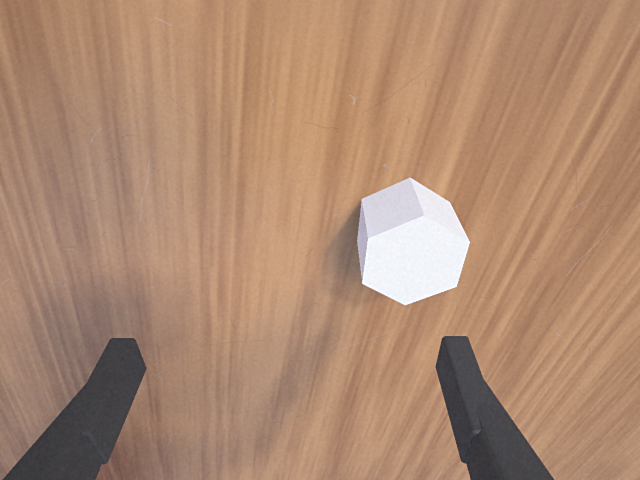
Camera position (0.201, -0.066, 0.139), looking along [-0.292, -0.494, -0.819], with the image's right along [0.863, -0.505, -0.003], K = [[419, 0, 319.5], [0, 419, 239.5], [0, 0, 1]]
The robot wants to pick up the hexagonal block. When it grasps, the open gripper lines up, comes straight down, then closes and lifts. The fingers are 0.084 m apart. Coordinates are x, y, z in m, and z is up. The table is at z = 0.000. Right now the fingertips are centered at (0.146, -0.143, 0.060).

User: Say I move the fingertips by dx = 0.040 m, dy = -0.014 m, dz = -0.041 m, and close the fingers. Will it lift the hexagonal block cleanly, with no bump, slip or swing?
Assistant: Yes.

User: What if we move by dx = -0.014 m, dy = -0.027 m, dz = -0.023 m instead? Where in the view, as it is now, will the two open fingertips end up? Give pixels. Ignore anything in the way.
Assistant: (186, 358) and (414, 357)
